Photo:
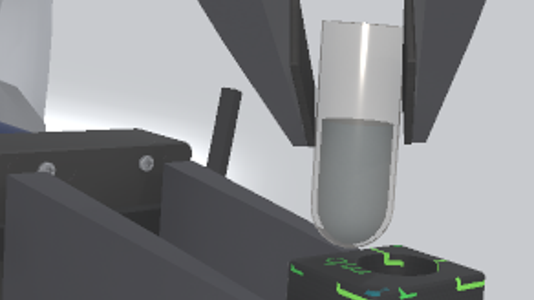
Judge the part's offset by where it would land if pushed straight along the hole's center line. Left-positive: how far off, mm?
11 mm

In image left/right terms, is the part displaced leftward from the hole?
Yes
